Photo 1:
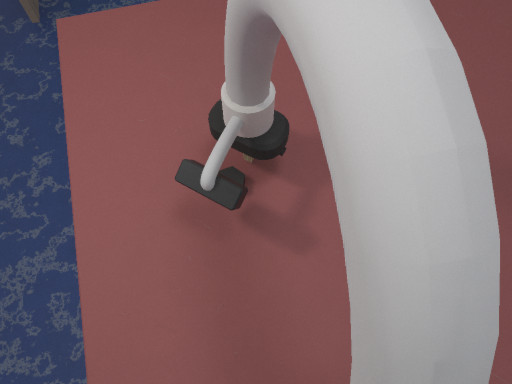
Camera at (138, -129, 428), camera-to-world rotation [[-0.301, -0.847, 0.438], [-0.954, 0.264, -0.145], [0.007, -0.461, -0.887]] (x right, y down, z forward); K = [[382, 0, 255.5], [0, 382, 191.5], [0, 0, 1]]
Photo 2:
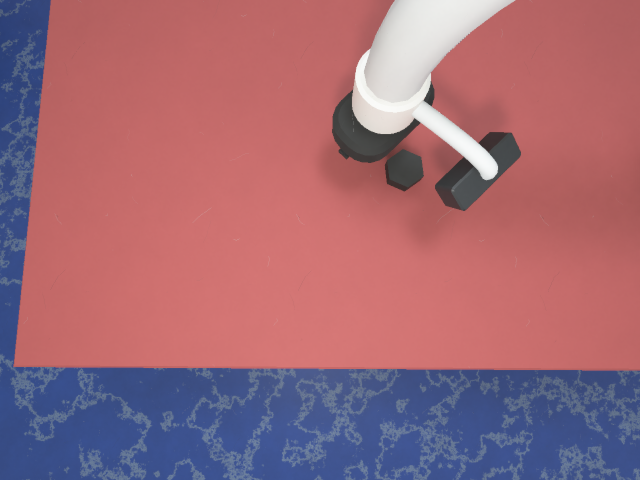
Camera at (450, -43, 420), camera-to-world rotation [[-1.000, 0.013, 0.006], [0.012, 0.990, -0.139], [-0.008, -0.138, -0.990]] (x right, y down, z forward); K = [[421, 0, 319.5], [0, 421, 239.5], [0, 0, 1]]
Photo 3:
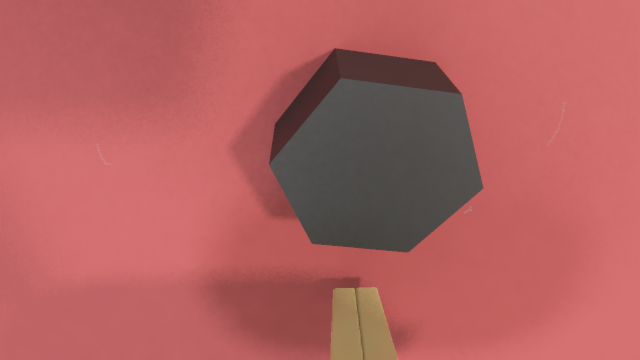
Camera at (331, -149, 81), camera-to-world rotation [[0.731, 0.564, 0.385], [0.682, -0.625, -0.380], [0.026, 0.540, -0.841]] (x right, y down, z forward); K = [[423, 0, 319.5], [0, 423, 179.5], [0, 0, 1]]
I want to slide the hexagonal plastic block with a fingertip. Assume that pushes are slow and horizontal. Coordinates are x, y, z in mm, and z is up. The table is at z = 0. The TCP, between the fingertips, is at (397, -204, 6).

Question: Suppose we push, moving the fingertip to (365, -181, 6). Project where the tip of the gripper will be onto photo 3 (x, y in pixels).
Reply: (328, 174)

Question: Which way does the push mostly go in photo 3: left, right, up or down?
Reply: up

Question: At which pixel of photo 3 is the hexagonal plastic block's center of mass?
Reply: (372, 154)

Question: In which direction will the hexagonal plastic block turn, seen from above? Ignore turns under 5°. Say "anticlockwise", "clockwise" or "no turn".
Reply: clockwise

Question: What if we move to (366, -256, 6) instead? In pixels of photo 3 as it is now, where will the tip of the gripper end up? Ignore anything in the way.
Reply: (143, 347)
